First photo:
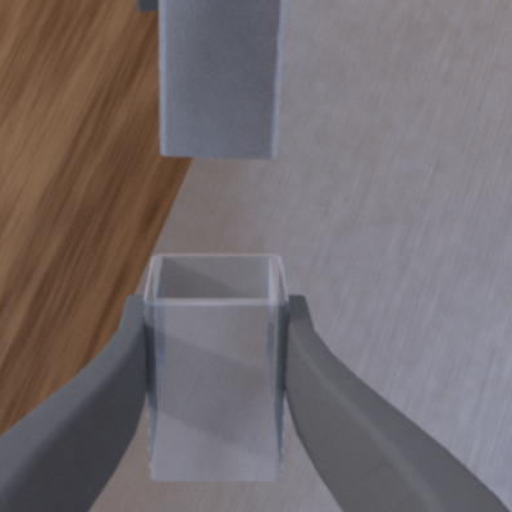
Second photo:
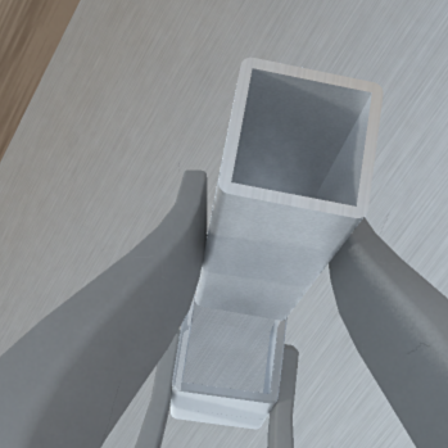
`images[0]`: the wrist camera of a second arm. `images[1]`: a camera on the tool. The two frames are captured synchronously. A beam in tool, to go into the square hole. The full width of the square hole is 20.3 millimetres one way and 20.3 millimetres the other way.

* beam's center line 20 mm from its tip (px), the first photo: [222, 23]
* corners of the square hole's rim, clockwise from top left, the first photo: [162, 256], [269, 256], [276, 298], [156, 298]
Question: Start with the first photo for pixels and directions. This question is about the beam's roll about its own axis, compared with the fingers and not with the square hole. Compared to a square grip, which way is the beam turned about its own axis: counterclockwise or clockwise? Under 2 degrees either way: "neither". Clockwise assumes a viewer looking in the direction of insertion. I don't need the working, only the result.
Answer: clockwise
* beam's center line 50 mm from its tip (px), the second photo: [278, 195]
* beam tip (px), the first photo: [219, 139]
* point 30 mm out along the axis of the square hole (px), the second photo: [242, 307]
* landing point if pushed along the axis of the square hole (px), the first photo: [218, 254]
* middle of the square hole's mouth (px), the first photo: [216, 276]
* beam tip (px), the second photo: [248, 268]
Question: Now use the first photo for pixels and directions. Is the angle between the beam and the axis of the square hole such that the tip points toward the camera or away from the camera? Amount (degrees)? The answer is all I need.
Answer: away, 5.7 degrees
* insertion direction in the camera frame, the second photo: [-0.13, 0.39, 0.91]
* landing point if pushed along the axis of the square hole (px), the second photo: [240, 299]
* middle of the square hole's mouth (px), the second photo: [231, 344]
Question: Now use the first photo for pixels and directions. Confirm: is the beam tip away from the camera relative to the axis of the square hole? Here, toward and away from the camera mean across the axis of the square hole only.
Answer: yes
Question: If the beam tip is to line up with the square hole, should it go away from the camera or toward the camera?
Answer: toward
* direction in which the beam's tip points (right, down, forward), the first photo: [-0.03, 0.85, 0.53]
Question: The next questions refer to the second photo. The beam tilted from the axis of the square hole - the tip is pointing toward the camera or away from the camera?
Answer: away
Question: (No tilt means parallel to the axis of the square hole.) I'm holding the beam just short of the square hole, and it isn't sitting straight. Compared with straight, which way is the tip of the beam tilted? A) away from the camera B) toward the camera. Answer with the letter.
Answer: A
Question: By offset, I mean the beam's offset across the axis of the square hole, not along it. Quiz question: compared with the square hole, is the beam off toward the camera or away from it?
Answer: Away from it
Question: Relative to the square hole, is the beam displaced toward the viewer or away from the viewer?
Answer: Away from the viewer
